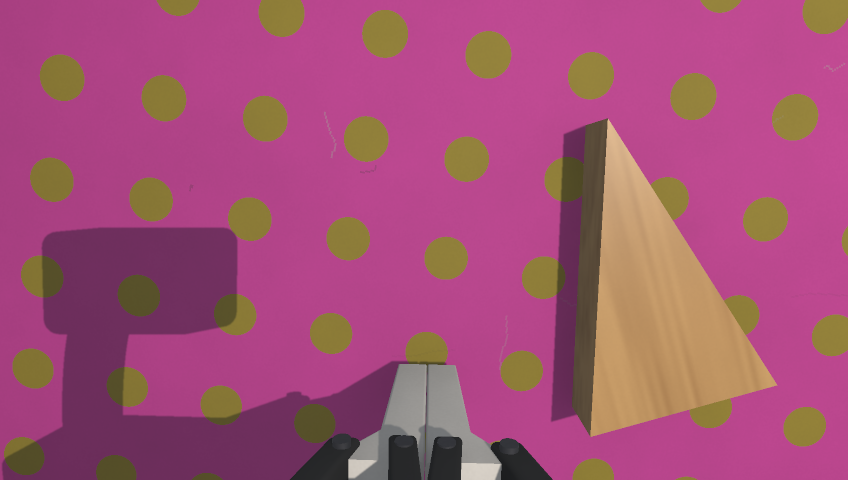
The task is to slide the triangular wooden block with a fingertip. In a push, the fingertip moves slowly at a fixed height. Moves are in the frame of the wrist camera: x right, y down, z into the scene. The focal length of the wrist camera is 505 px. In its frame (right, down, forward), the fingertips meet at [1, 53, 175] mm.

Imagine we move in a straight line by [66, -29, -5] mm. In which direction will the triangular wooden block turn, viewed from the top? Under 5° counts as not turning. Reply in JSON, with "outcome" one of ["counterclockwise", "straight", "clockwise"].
{"outcome": "straight"}
